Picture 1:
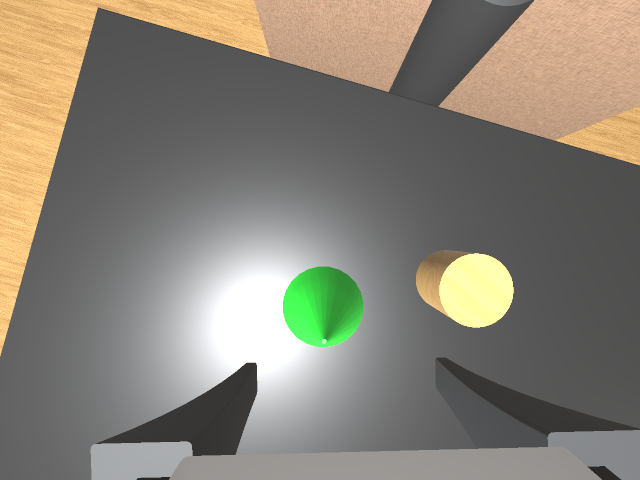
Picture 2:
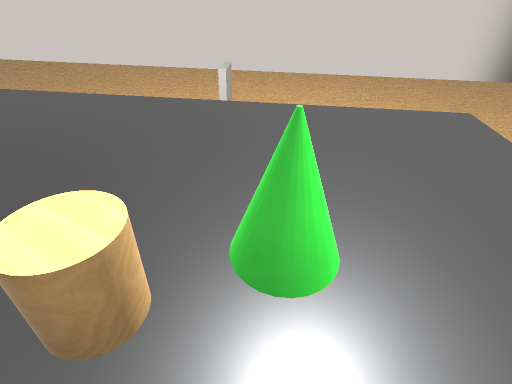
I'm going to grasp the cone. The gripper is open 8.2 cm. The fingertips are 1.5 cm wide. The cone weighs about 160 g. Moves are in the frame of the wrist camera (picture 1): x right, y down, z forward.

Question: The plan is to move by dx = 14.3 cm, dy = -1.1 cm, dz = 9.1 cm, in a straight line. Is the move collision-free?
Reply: Yes
